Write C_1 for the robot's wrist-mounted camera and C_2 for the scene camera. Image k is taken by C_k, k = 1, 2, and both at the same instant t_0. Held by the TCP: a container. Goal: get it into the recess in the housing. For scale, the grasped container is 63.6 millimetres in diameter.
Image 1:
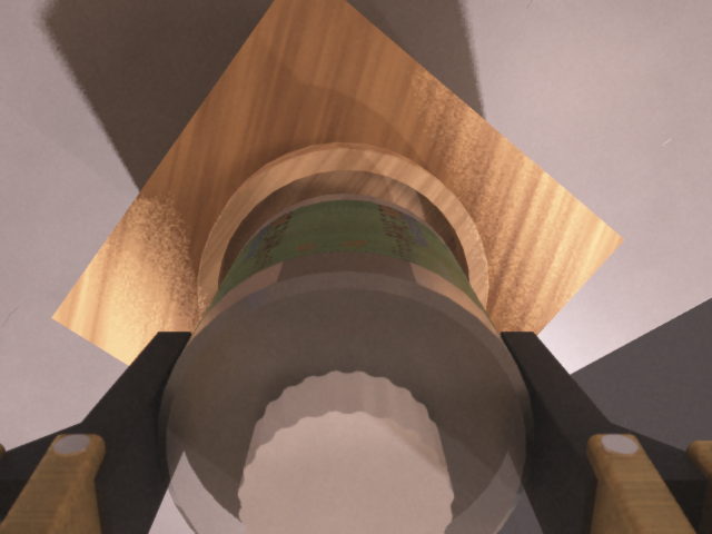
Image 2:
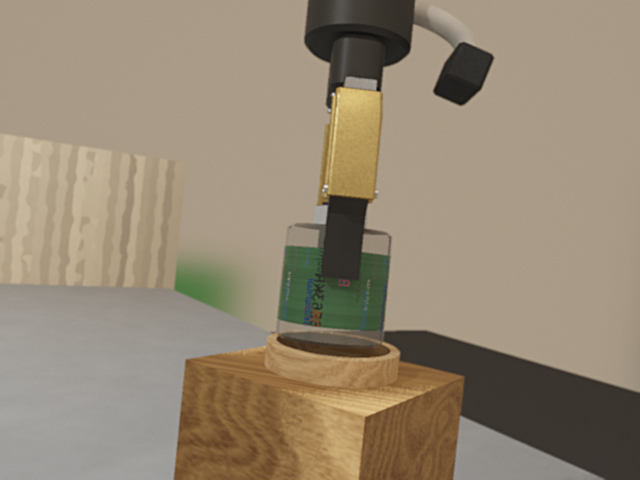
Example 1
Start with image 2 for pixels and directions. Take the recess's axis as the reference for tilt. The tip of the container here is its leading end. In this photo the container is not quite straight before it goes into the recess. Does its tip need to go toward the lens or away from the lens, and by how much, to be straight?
Away from the lens, 4°
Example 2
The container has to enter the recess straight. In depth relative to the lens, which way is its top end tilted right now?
Away from the lens
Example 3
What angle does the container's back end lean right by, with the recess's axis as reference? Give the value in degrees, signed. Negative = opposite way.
0
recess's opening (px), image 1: (345,295)
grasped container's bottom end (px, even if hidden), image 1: (345,309)
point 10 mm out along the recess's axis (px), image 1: (348,309)
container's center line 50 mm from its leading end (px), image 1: (345,406)
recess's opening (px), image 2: (333,343)
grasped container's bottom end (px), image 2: (328,339)
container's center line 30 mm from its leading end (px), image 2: (333,289)
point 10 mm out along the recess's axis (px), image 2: (335,327)
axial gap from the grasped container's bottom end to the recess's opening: 2 mm
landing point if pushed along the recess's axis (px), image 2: (328,343)
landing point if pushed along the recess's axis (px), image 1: (345,306)
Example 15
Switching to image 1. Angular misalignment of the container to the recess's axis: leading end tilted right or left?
right
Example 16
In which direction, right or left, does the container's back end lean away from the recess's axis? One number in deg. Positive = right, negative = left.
-4
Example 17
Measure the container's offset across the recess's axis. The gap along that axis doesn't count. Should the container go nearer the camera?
Yes
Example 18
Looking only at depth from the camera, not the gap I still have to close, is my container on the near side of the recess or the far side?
It's on the far side.
